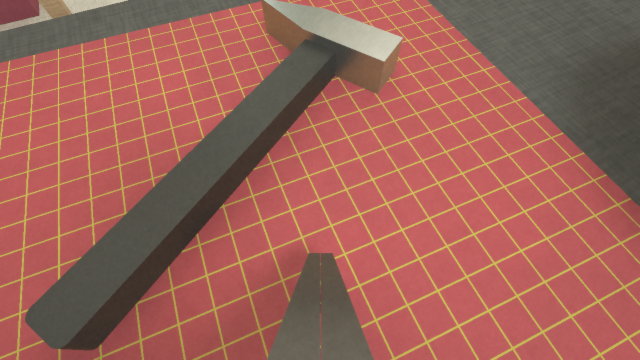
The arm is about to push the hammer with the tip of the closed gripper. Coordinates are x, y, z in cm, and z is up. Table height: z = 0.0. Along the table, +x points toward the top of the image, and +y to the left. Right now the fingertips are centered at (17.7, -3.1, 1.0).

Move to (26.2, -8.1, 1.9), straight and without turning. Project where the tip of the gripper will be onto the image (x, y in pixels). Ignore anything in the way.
(423, 83)

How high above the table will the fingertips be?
1.9 cm

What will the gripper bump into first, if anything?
Nothing

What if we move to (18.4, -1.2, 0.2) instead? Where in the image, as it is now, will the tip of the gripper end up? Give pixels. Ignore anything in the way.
(274, 251)

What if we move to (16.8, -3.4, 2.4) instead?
(329, 280)

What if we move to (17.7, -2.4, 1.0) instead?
(302, 264)

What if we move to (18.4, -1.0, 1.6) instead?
(265, 240)

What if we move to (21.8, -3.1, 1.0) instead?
(320, 170)

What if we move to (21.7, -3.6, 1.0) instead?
(331, 172)
